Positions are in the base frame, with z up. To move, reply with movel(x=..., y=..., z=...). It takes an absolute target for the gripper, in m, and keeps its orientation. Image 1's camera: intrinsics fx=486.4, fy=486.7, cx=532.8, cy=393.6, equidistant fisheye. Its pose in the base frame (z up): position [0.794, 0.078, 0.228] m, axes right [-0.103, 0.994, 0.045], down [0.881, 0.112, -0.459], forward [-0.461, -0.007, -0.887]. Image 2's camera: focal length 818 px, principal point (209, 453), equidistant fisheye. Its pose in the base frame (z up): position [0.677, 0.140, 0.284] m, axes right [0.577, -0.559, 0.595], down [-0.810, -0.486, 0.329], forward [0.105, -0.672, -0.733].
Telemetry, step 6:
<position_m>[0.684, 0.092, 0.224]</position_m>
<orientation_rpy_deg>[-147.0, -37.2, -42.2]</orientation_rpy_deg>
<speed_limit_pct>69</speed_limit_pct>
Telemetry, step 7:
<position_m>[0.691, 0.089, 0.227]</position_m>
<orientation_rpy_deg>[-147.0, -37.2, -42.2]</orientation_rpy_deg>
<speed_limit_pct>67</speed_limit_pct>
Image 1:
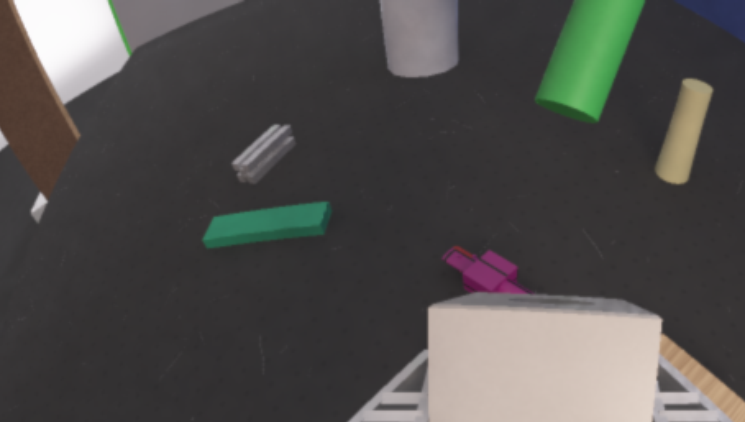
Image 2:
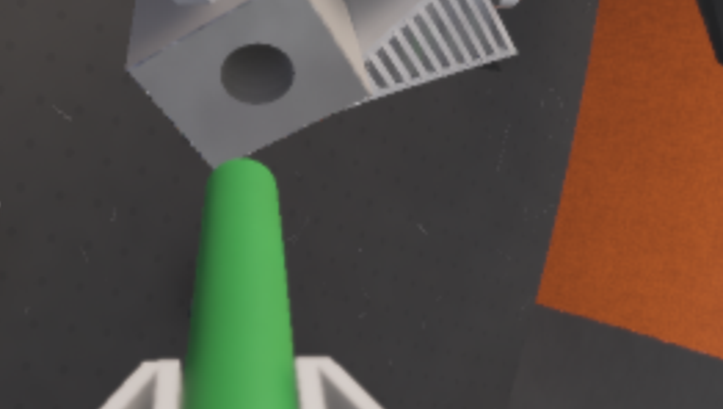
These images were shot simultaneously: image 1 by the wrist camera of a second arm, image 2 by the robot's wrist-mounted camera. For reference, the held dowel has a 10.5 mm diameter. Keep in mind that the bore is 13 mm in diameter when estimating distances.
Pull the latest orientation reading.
[-147.0, -37.2, -42.2]

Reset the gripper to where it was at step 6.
movel(x=0.684, y=0.092, z=0.224)
